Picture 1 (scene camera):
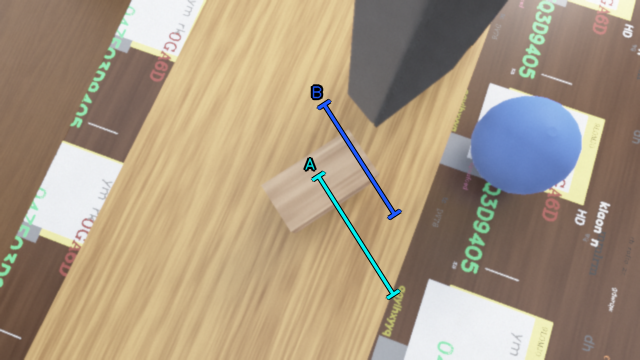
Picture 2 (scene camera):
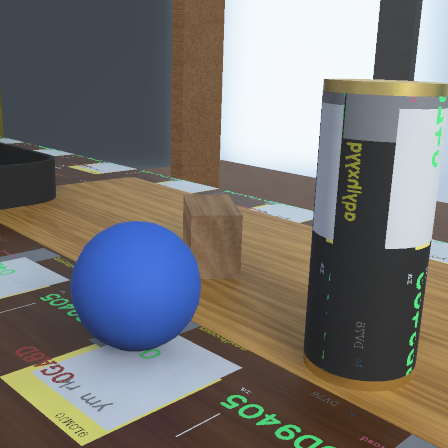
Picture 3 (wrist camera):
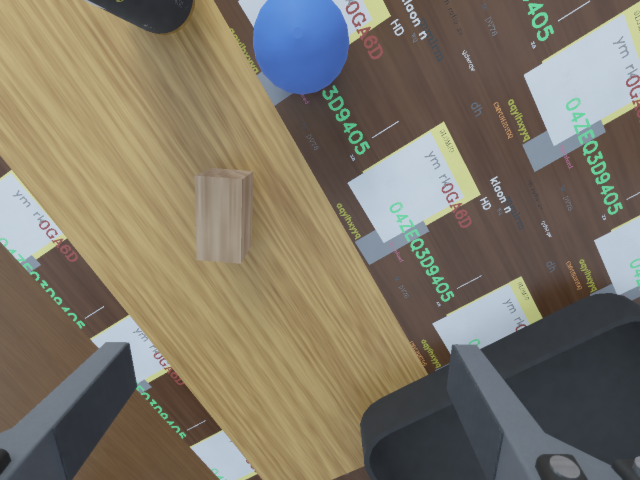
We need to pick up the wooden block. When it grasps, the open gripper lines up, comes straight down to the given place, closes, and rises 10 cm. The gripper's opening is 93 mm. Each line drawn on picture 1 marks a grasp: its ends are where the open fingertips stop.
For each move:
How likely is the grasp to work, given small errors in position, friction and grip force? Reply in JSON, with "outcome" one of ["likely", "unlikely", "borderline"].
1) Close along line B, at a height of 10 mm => {"outcome": "likely"}
